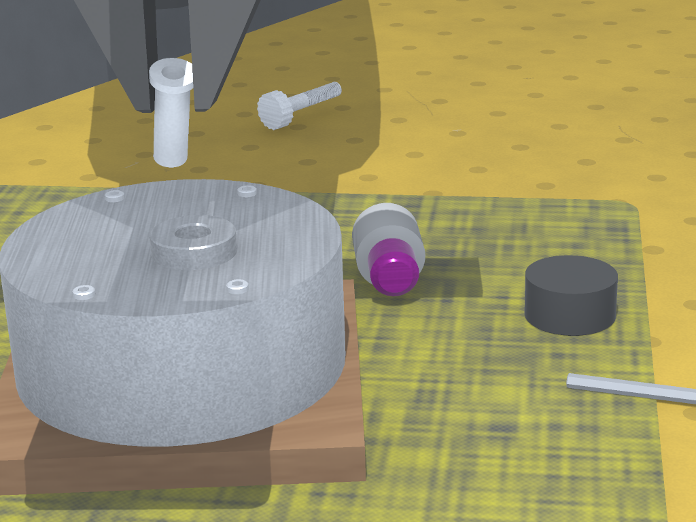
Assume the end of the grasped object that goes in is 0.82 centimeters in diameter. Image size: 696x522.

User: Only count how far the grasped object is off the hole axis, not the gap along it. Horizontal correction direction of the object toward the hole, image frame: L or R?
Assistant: R
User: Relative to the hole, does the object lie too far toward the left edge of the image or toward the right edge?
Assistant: It lies too far toward the left edge.
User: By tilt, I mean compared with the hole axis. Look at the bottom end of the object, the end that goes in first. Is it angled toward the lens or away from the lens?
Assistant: away
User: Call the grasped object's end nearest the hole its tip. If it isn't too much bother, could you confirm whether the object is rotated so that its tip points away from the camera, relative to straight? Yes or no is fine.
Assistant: Yes
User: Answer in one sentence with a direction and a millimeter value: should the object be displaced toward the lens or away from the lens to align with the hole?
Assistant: It should be displaced 6.3 mm toward the lens.
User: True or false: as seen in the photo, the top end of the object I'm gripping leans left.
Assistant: False
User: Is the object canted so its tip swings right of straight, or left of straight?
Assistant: Left
